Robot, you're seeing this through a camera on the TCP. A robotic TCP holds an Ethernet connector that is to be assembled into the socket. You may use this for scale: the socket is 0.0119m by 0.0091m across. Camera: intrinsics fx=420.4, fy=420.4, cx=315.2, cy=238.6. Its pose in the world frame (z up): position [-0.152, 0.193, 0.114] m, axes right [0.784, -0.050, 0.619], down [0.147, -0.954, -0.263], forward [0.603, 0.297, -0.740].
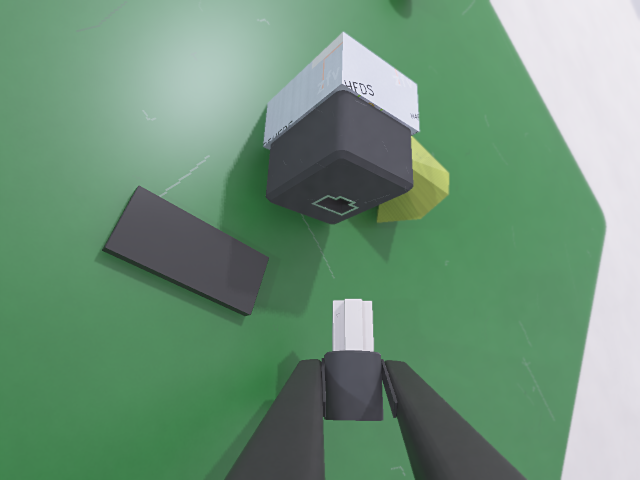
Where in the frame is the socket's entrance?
(335, 205)
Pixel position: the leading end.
(351, 302)
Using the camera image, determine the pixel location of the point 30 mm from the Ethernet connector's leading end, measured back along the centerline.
(353, 408)
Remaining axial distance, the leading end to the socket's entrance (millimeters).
34 mm
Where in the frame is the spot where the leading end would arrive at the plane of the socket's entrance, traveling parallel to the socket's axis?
(352, 204)
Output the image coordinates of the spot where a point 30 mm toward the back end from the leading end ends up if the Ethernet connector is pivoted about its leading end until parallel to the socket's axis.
(350, 408)
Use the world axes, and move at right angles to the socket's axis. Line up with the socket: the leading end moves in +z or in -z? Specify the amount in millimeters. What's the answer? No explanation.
-z, 5 mm
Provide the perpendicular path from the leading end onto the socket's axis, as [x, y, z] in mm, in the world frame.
[-3.7, 0.4, -4.6]
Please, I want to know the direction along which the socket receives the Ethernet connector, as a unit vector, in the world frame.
[0.12, 0.99, 0.00]
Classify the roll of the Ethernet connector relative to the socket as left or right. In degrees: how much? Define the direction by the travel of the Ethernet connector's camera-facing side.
left, 37.6°
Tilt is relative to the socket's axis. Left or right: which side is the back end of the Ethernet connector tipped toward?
Right
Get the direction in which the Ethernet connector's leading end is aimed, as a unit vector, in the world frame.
[0.09, 1.00, -0.02]
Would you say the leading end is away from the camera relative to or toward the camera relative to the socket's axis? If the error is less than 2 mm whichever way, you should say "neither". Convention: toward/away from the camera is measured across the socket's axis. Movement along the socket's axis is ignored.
neither
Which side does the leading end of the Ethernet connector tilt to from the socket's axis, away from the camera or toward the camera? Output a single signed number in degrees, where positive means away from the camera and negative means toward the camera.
-0.2
